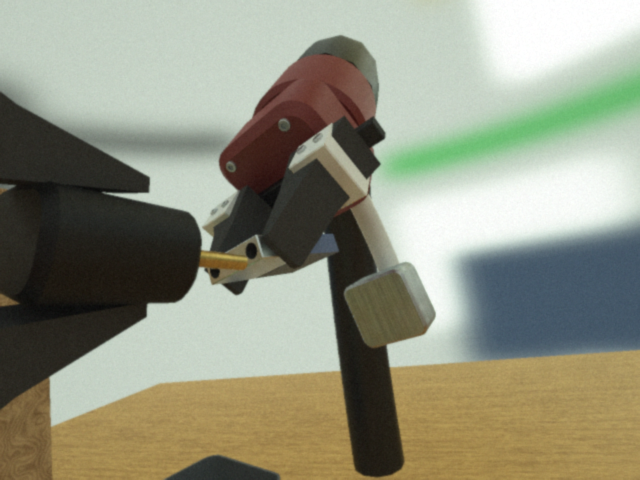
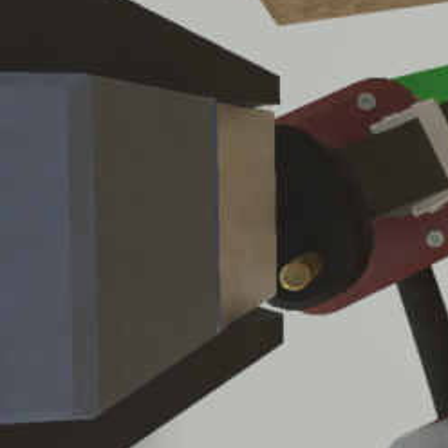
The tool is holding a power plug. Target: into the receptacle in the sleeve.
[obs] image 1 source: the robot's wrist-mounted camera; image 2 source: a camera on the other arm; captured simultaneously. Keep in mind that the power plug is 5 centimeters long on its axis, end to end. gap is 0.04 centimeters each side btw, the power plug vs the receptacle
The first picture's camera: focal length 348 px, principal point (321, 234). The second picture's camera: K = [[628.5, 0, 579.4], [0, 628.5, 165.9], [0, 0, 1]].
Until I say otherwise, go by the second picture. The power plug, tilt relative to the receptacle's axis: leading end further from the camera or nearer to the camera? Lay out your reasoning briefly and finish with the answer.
Leading end at (266, 222)
30 mm back along its center line: (296, 215)
If it were straight, that would be at (317, 206)
The difference has a component of 22.5 px further from the camera
At about 5.22 px/mm, that's 22.5 / 5.22 = 4.3 mm
Its back end leans asin(4.3 / 30) = 8° that way, so its leading end points nearer to the camera
Answer: Nearer
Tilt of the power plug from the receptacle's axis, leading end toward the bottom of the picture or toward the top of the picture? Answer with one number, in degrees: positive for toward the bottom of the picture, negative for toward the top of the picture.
-1
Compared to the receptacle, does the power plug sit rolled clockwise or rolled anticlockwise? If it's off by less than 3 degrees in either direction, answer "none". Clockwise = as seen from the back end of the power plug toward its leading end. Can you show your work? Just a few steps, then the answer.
Across its leading end, its midline runs from (230, 155) to (300, 288)
Matched to the receptacle, that would run from (266, 147) to (265, 297)
So it's rolled about 25° clockwise
Answer: Clockwise
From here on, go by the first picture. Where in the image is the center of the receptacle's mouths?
(232, 261)
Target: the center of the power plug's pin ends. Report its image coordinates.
(221, 259)
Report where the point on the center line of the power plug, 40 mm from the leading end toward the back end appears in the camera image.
(68, 244)
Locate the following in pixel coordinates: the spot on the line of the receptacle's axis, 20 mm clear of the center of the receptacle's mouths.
(175, 266)
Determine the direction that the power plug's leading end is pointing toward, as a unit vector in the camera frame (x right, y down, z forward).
[0.57, 0.14, 0.81]
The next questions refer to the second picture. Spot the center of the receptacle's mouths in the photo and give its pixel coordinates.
(247, 203)
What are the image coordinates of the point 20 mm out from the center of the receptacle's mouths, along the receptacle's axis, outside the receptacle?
(290, 194)
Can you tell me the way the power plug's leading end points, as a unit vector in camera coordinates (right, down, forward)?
[0.28, -0.04, -0.96]
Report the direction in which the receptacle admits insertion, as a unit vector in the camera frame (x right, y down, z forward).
[0.15, 0.02, -0.99]
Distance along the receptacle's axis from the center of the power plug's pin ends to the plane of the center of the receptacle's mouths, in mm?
6.8 mm
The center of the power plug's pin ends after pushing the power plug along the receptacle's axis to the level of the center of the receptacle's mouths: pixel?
(249, 227)
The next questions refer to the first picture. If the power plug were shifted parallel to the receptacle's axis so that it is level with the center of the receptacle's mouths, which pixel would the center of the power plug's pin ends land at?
(239, 258)
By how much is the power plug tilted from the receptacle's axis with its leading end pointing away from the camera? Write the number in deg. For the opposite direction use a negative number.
1
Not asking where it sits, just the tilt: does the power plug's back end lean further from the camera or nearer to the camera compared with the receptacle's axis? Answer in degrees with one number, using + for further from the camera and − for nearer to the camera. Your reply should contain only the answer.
-1
